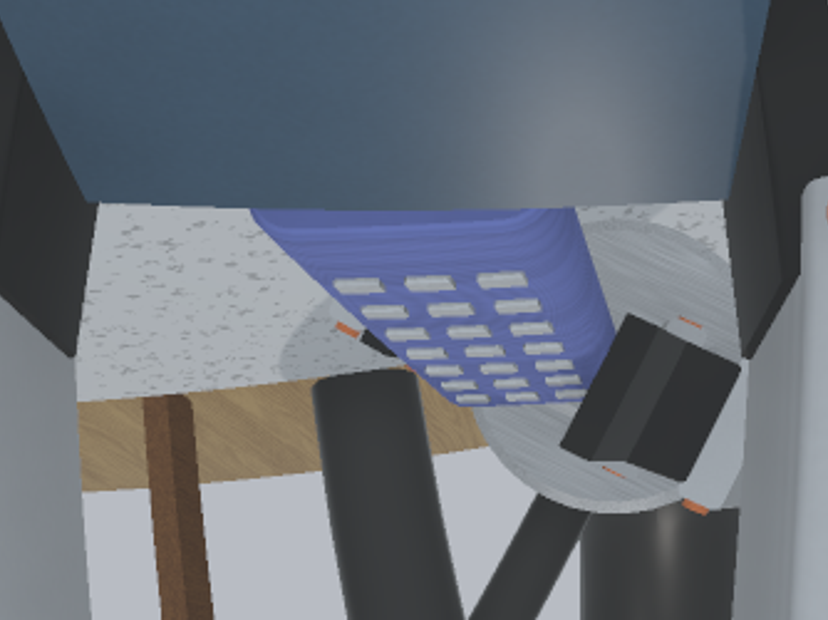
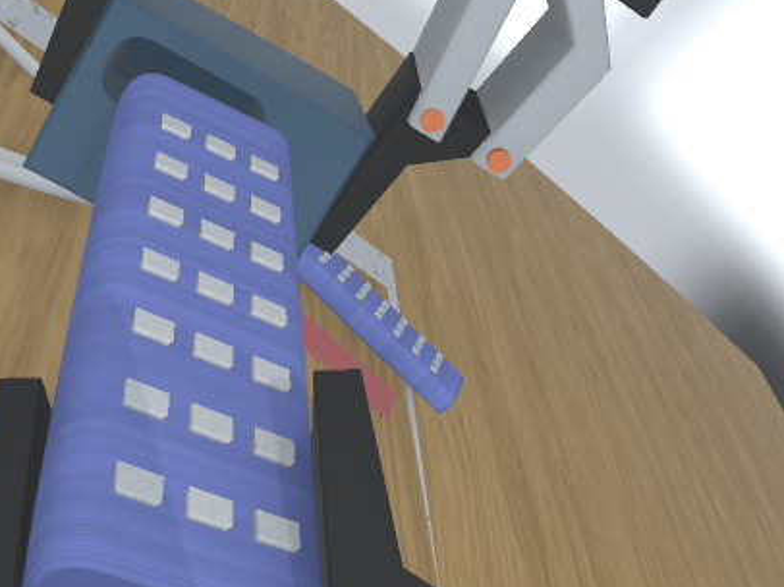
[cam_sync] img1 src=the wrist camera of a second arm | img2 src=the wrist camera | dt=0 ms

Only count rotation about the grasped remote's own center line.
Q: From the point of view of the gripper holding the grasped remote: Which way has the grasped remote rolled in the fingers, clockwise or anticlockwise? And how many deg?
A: Clockwise, 30.7 degrees

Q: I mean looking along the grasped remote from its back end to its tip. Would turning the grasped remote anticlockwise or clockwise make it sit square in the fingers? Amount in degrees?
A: Anticlockwise, 30.7 degrees

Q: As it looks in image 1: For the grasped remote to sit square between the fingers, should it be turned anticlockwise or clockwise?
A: Clockwise
